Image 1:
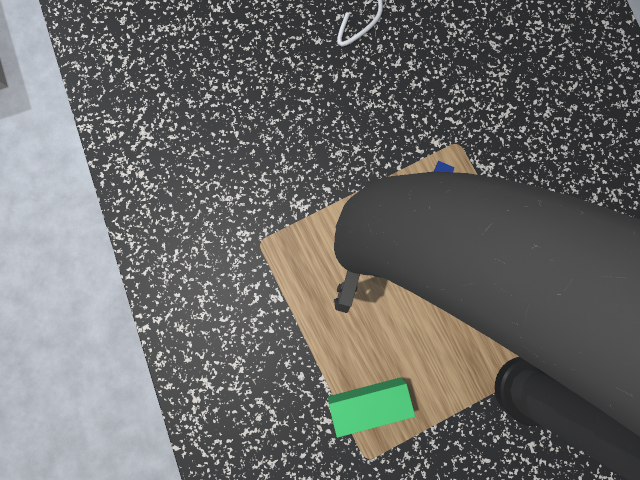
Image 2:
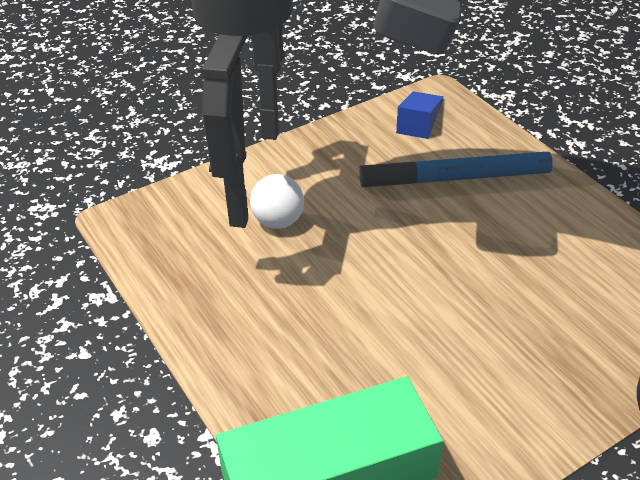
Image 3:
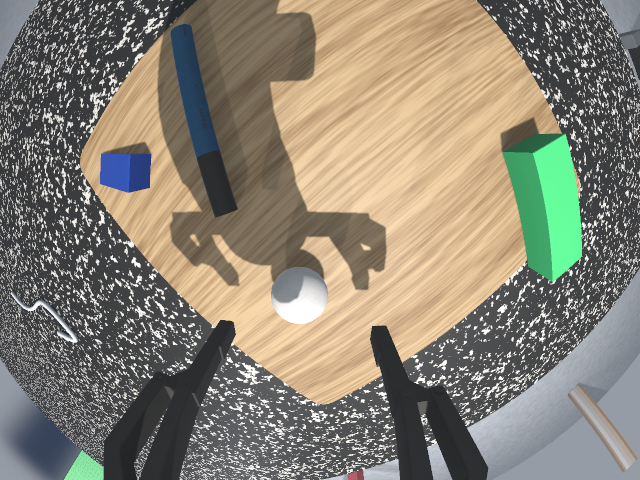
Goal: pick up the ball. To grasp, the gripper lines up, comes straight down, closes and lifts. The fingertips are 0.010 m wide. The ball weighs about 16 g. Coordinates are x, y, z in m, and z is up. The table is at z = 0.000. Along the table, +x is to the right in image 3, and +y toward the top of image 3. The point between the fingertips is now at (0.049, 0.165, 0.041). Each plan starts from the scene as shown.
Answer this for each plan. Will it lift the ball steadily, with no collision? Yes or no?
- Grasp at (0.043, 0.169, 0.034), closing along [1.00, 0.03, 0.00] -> No
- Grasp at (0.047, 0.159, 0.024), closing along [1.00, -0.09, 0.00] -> No
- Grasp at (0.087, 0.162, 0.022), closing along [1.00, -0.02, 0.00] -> No
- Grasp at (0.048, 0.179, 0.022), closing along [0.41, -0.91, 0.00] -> Yes
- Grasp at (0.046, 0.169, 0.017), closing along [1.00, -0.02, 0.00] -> Yes
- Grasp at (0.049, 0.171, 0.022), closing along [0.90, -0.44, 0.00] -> Yes
